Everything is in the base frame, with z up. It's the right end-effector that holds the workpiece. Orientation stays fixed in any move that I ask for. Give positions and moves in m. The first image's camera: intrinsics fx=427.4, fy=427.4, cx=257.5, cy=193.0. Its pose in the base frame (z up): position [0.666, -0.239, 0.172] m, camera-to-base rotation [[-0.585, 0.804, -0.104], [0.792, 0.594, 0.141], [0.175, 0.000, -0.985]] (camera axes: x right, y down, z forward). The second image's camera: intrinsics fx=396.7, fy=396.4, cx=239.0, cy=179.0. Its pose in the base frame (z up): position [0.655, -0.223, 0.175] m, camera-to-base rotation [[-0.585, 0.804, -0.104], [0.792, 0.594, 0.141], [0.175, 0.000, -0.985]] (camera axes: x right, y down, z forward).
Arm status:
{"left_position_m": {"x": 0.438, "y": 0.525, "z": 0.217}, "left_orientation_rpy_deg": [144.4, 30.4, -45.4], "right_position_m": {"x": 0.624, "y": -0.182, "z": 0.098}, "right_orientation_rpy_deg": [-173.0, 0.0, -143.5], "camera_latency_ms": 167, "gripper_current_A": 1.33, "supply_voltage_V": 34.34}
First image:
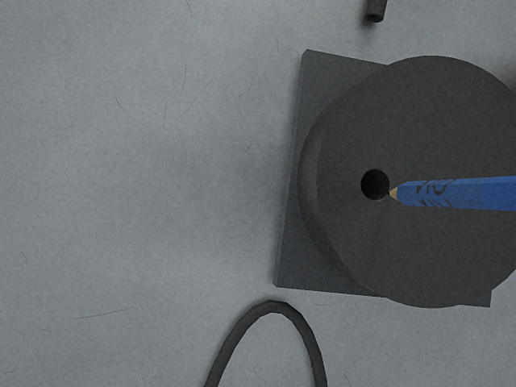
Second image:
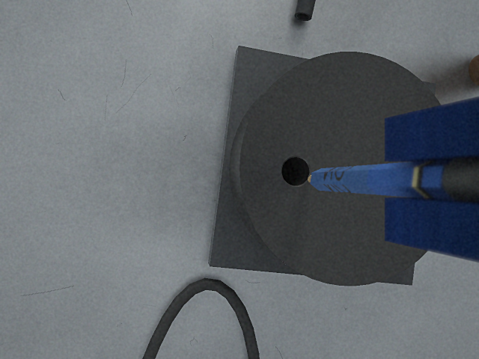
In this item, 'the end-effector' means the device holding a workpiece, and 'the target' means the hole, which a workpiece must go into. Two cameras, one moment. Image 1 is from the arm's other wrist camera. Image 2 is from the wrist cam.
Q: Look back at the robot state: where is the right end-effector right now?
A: {"x": 0.624, "y": -0.182, "z": 0.098}
